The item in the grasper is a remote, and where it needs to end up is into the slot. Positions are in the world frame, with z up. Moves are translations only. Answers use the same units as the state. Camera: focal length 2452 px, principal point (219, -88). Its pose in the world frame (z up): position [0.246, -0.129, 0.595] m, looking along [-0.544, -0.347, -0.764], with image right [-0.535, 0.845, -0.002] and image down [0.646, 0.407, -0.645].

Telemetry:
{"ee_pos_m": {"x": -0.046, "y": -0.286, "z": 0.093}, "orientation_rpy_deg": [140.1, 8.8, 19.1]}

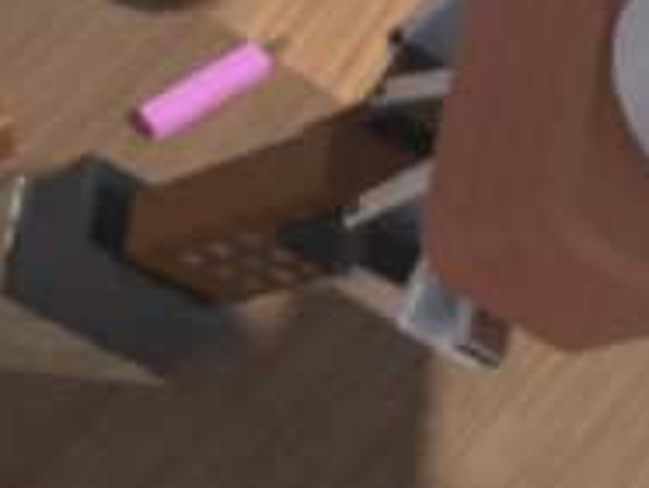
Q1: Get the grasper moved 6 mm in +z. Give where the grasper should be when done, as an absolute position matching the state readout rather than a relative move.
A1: {"x": -0.046, "y": -0.286, "z": 0.099}
